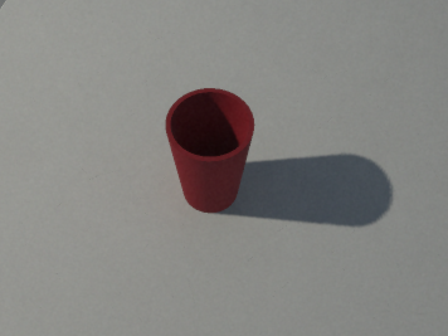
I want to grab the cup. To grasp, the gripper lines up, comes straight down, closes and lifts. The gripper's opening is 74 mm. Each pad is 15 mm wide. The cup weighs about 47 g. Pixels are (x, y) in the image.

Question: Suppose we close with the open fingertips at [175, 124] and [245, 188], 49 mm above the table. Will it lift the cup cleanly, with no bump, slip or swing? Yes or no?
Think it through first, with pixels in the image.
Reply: Way in: clear.
The fingers overlap it by 39 mm from their tips.
Width at the pads: 58 mm
Once gripped, the pads press on it head-on.
Weight: about 47 g
Center of mass: [210, 159], 2 mm horizontally from the middle of where it's gripped
The pads can hold that.
Answer: Yes
